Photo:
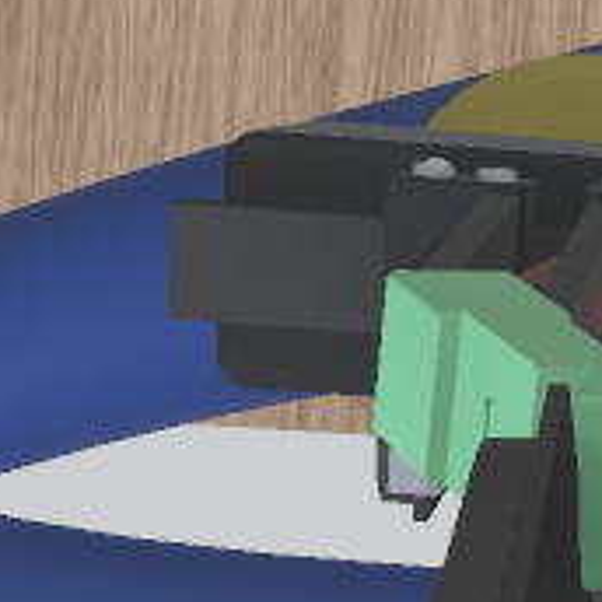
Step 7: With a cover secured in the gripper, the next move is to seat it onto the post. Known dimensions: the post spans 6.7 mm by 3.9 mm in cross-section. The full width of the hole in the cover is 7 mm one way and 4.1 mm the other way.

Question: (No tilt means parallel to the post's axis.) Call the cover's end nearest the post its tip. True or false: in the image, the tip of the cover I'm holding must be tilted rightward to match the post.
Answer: True
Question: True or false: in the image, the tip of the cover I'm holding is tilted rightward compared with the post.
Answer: False
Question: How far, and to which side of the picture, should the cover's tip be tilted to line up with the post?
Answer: 31° to the right
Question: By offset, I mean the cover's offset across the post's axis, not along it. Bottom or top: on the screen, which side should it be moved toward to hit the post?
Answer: bottom
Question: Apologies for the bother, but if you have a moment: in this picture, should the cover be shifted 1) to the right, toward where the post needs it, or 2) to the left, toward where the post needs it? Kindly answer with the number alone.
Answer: 2
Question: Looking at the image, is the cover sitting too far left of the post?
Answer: No
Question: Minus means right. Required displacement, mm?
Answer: 3.2 mm
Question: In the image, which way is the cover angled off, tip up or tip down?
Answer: Tip up
